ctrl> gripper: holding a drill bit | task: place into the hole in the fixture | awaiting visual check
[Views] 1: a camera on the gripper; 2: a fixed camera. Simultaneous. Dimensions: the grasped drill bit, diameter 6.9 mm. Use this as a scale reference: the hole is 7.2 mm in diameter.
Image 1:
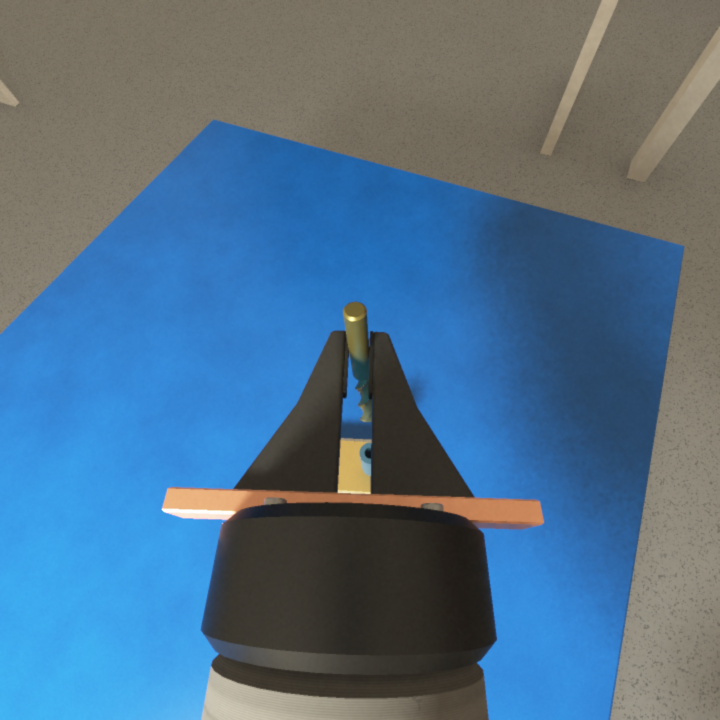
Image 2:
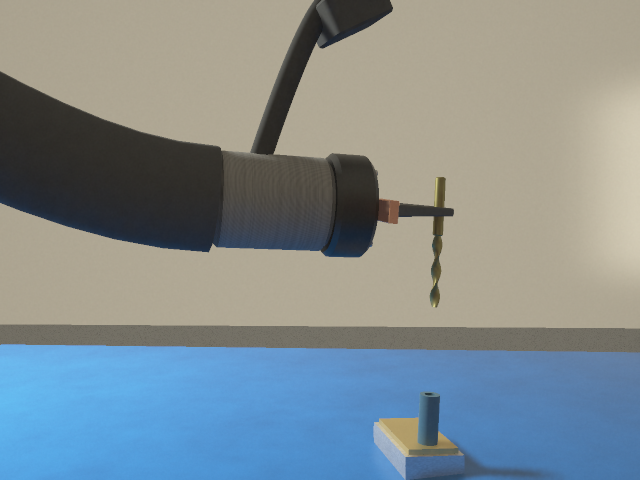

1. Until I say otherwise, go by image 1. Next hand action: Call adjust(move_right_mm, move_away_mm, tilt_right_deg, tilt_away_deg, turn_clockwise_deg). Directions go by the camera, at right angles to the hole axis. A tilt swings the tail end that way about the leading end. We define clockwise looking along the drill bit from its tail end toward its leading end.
adjust(0.0, 0.1, 0, 0, 0)
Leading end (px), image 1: (366,419)
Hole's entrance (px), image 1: (370,453)
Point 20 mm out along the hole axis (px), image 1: (369,443)
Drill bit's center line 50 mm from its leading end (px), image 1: (361,370)
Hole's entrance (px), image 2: (429,394)
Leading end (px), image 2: (434,306)
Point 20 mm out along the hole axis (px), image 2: (431,364)
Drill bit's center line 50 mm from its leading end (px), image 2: (437,232)
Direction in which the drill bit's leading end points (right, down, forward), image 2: [-0.04, 1.00, 0.02]
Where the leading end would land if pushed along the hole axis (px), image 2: (429,394)
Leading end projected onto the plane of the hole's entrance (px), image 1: (370,453)
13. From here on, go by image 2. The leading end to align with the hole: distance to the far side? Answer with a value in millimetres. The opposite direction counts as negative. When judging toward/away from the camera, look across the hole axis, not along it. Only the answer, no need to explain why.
0
